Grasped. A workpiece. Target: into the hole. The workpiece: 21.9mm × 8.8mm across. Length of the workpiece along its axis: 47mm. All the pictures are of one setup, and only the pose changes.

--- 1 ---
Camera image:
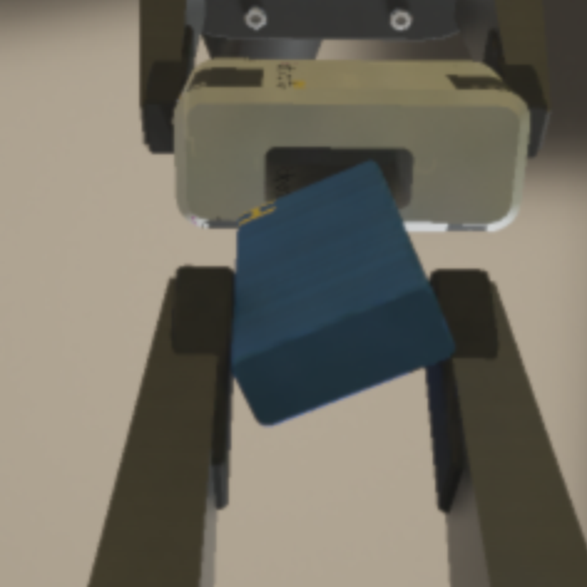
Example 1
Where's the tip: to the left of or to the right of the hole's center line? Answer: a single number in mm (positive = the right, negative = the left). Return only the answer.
-4.0
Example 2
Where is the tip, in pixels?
(315, 214)
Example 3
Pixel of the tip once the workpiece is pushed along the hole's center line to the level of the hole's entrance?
(313, 191)
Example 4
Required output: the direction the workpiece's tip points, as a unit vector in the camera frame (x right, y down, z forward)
[-0.02, -0.39, 0.92]

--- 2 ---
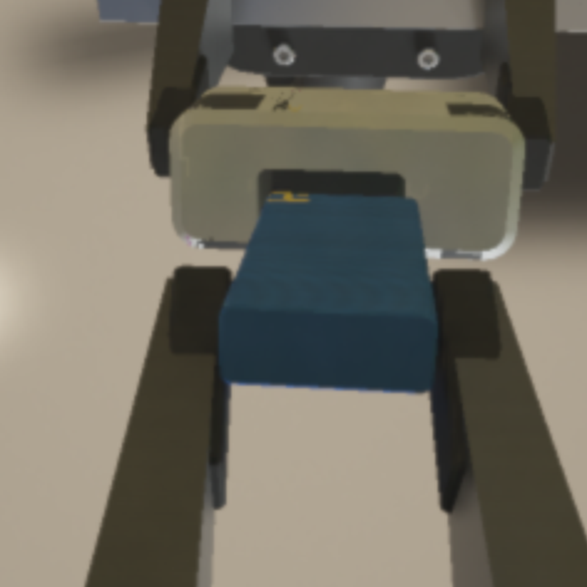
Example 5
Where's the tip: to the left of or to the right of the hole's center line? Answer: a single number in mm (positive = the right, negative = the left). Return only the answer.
1.9
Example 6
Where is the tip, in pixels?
(340, 224)
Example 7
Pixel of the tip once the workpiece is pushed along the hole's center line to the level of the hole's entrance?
(342, 206)
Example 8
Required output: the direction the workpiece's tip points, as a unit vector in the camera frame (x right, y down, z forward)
[0.10, -0.34, 0.93]

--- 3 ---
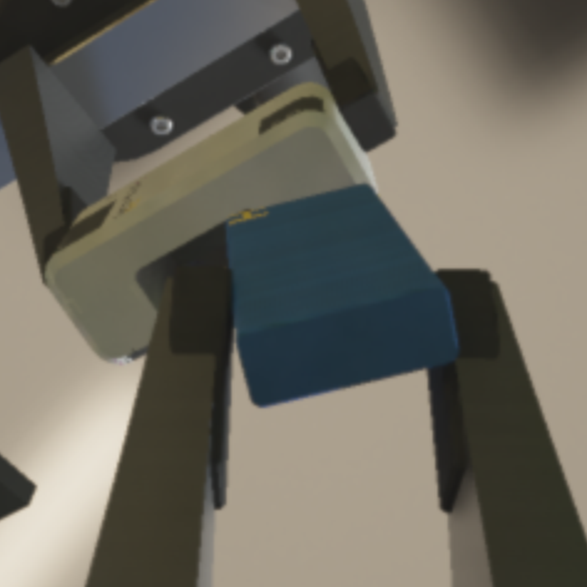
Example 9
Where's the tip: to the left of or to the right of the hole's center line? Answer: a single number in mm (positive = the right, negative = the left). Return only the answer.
13.9
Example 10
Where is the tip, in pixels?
(303, 227)
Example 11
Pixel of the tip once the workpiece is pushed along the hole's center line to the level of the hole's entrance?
(303, 204)
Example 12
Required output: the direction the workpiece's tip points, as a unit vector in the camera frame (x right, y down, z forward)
[-0.06, -0.33, 0.94]
